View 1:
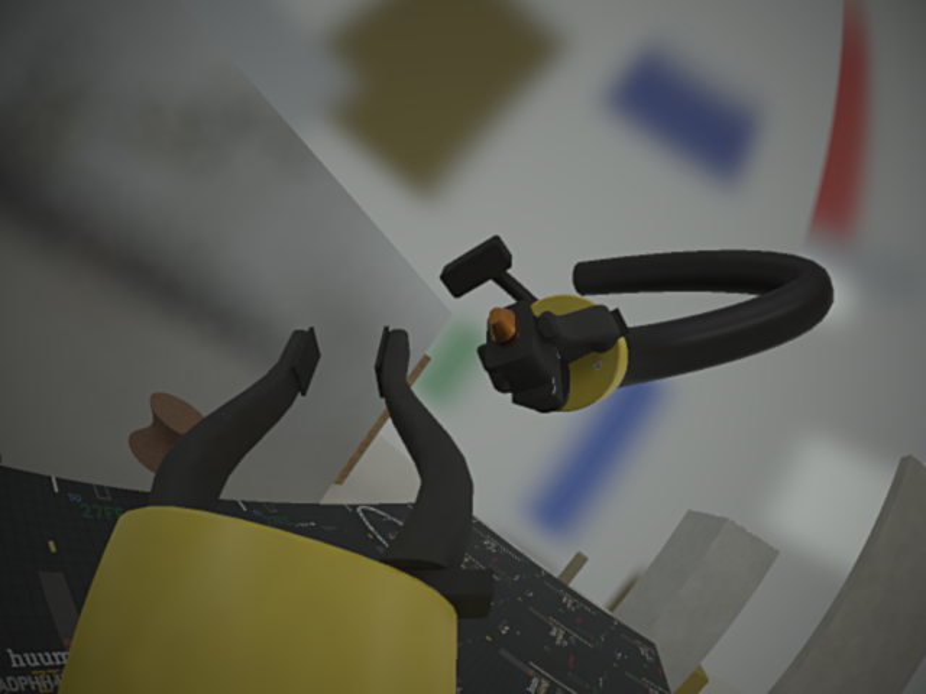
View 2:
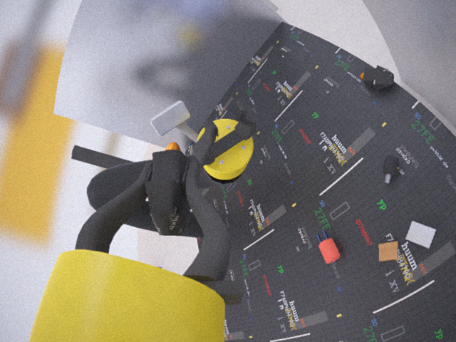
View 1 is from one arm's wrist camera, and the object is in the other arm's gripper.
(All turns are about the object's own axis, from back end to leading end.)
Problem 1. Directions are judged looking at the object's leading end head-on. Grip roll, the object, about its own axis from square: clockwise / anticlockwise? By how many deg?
9° clockwise
